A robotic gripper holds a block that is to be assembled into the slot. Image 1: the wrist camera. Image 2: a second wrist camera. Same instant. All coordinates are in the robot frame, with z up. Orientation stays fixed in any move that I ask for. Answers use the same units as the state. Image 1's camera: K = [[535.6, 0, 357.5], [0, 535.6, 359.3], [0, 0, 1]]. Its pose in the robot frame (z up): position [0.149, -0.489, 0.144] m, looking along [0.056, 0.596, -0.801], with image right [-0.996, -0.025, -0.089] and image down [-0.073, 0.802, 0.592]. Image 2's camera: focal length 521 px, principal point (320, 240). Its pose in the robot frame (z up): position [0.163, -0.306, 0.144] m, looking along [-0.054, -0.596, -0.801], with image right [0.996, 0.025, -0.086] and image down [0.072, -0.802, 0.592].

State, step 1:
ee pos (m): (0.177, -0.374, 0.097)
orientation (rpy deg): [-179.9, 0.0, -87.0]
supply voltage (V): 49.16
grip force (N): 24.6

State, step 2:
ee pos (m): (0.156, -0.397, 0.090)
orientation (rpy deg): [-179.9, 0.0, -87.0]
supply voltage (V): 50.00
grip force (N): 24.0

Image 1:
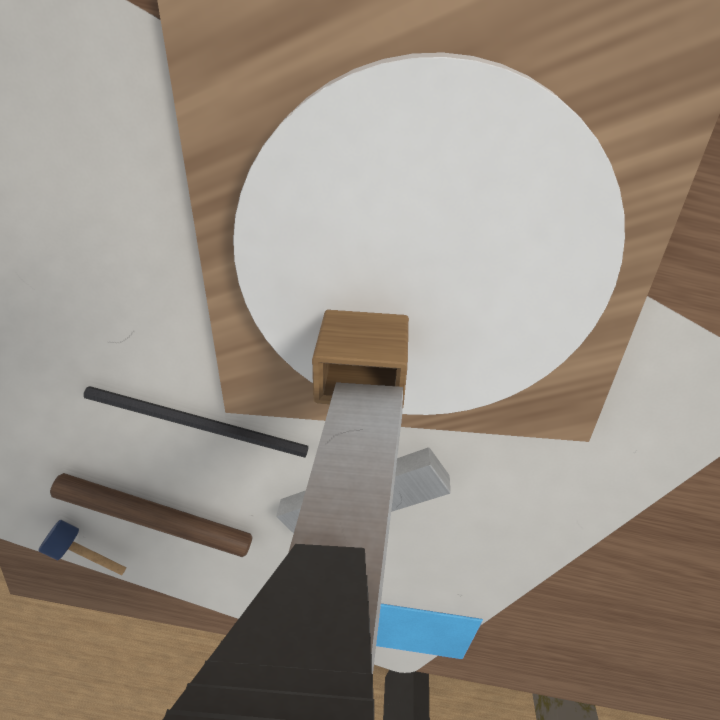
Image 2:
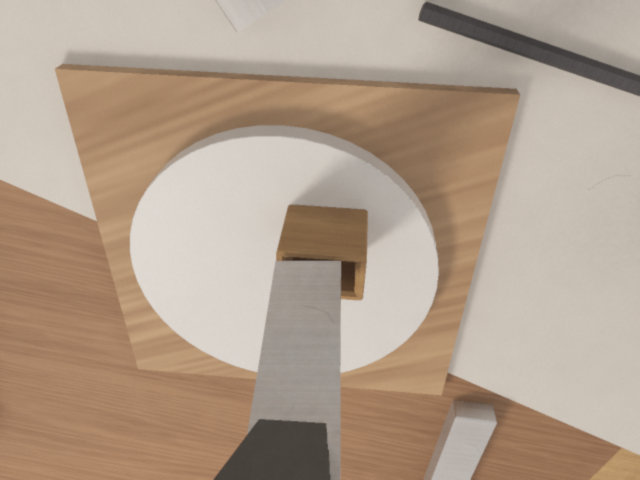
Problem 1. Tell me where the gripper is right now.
(0.156, -0.397, 0.090)
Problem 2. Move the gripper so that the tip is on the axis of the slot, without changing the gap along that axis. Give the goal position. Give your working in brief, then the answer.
Now at (0.156, -0.397, 0.090)
Move by (0.003, -0.003, 0.000)
x: 0.156 + 0.003 = 0.159
y: -0.397 - 0.003 = -0.400
z: 0.090 + 0.000 = 0.090
Answer: (0.159, -0.400, 0.090)
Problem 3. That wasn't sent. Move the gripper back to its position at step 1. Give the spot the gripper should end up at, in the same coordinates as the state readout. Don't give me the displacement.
(0.177, -0.374, 0.097)
